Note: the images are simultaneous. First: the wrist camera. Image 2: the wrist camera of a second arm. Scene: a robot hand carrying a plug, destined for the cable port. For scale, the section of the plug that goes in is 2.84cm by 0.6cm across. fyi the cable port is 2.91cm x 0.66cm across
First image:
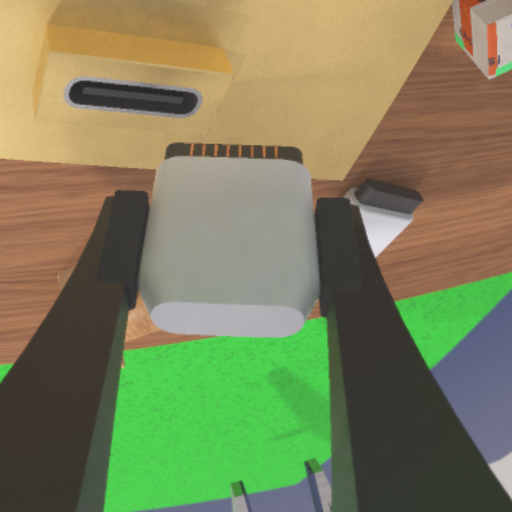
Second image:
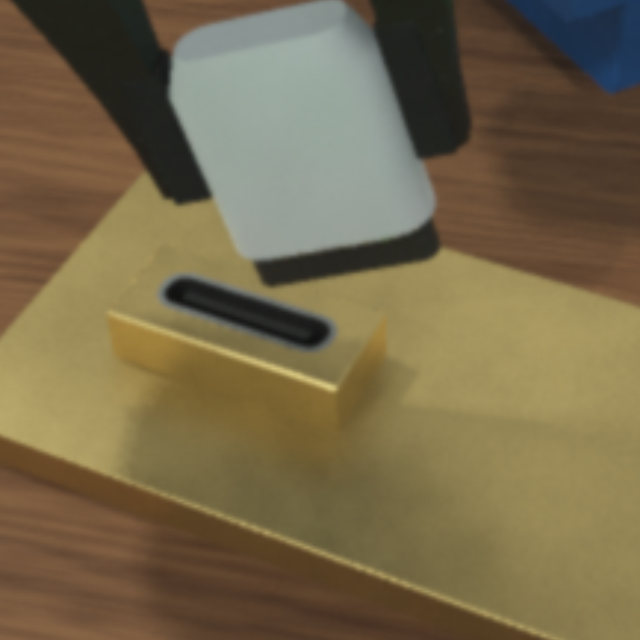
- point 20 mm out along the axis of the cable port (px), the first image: (151, 163)
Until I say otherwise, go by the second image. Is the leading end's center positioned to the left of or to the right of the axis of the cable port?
right
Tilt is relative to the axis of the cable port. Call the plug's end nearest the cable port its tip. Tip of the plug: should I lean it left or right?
Left.
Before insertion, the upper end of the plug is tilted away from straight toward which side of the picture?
Left
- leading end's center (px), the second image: (350, 263)
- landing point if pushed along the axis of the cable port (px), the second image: (352, 341)
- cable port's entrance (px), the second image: (246, 311)
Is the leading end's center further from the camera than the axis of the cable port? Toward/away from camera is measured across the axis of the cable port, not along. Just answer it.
no
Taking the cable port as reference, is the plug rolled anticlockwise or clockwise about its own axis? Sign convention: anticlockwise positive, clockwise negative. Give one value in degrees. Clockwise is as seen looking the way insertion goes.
19
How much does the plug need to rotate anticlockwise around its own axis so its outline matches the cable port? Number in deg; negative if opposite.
-19
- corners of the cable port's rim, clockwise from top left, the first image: (72, 78), (201, 93), (191, 115), (66, 103)
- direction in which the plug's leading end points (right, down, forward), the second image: [0.29, 0.74, 0.60]
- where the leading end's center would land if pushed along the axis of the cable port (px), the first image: (213, 102)
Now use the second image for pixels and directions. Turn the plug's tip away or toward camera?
away
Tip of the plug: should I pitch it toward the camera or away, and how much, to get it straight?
Away, 8°
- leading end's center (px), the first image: (233, 154)
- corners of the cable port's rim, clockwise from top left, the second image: (177, 273), (336, 324), (317, 351), (157, 299)
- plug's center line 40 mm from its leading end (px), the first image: (227, 314)
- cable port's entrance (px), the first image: (134, 97)
